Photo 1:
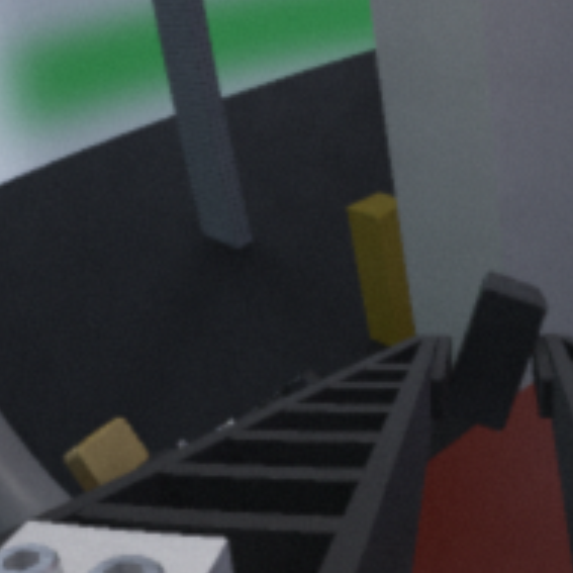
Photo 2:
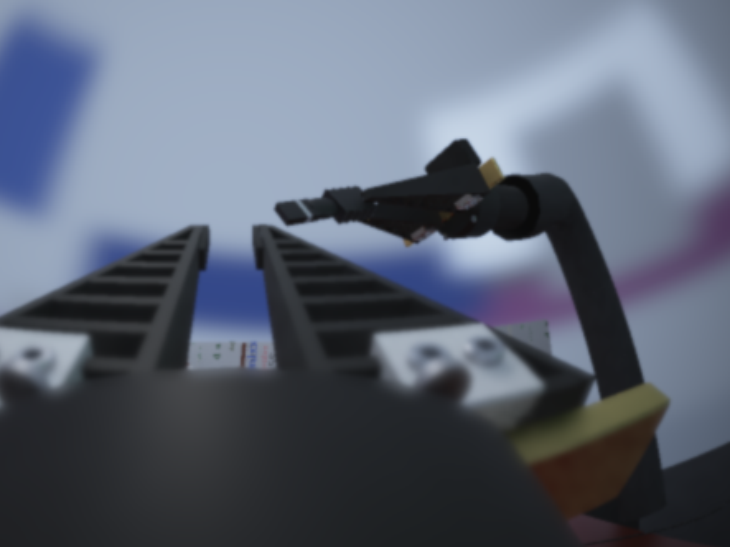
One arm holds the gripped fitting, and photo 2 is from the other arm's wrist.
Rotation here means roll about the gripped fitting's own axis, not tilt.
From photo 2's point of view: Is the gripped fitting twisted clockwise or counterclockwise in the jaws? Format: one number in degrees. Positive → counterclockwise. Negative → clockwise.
19.4
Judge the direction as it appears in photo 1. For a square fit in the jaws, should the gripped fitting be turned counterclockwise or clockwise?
counterclockwise
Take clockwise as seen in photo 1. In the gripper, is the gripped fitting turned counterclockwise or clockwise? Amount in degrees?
clockwise, 19.4 degrees
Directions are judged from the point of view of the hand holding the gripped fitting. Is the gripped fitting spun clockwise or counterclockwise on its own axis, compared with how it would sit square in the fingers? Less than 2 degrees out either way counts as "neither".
clockwise
